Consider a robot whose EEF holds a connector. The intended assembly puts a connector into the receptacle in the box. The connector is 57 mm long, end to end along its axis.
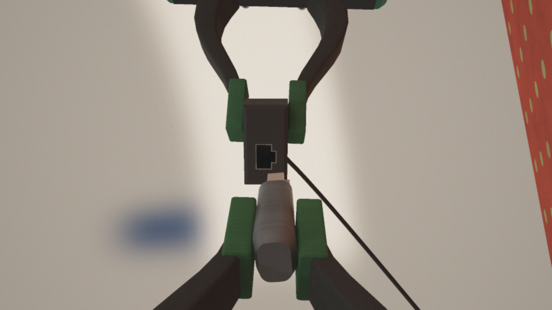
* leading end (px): (276, 185)
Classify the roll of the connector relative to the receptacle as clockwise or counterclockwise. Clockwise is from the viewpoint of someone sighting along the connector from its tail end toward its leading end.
counterclockwise
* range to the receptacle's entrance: 19.9 cm
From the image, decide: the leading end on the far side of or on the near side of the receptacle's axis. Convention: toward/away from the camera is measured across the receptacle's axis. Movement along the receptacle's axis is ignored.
far side
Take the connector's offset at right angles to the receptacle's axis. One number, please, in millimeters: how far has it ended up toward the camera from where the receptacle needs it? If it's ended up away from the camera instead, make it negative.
-3.3 mm
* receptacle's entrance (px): (263, 156)
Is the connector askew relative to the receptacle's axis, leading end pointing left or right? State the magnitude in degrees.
0.0°
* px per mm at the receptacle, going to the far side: 2.0
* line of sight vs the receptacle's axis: 19.3°
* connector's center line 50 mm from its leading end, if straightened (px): (275, 249)
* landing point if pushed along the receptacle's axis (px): (277, 164)
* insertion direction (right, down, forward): [0.01, -0.31, 0.95]
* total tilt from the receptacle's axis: 0.0°
